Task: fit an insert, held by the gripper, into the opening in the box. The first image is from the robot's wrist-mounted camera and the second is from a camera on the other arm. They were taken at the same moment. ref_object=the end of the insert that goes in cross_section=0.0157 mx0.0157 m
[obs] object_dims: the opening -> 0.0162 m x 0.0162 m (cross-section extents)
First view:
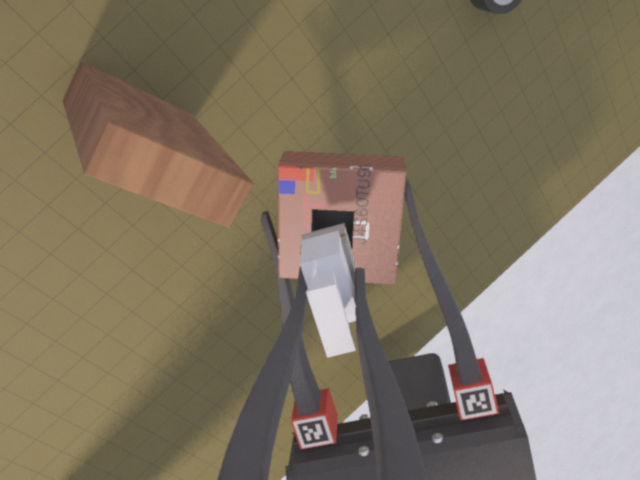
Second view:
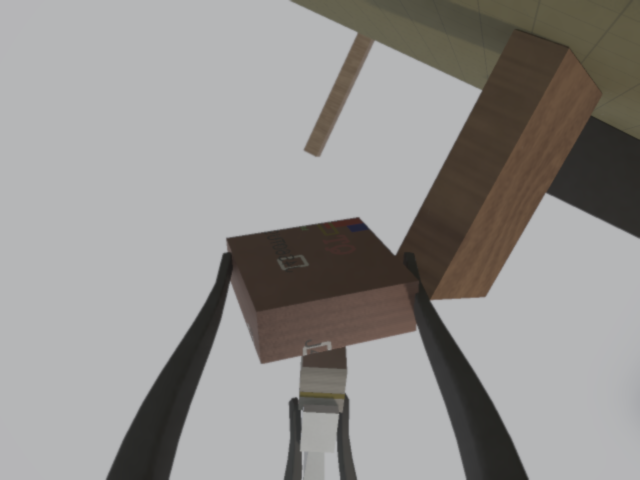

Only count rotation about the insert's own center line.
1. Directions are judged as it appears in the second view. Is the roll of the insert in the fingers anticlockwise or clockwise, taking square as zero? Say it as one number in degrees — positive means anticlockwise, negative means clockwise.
-18
